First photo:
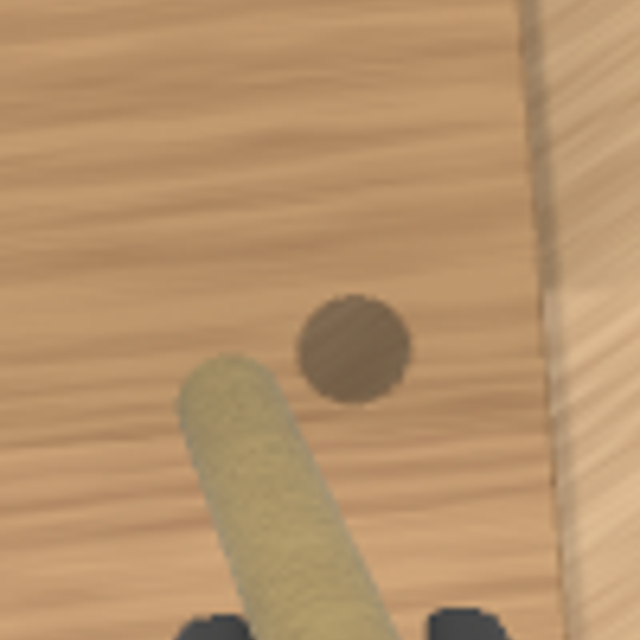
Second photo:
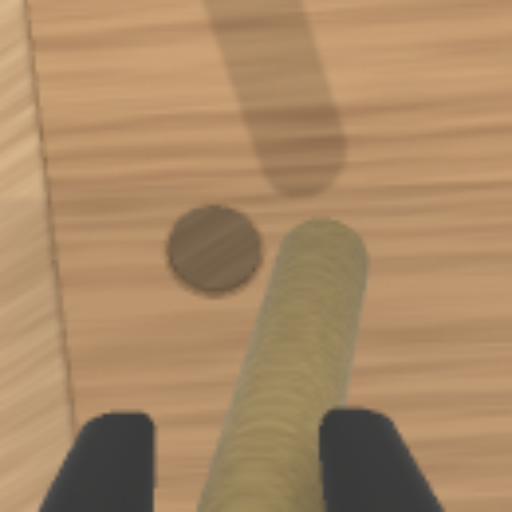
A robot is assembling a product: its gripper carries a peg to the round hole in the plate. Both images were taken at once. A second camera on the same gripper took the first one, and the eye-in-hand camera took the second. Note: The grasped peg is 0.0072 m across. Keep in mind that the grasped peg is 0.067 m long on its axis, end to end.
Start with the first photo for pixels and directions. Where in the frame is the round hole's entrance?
(355, 354)

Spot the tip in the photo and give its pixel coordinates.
(229, 404)

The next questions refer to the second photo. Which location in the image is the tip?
(323, 260)

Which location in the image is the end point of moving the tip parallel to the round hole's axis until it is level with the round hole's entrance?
(322, 234)

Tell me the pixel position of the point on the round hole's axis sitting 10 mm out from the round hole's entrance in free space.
(208, 294)

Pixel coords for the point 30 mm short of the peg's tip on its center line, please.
(283, 425)

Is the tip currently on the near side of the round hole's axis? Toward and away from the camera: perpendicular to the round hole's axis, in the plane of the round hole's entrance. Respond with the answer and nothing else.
Yes

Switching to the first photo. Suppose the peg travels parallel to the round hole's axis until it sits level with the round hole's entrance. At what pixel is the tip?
(227, 379)

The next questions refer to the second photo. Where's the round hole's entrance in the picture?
(214, 251)

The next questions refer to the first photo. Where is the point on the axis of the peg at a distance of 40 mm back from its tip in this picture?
(310, 603)

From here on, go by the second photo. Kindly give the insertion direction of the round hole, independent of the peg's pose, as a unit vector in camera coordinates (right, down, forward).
[0.05, -0.24, 0.97]
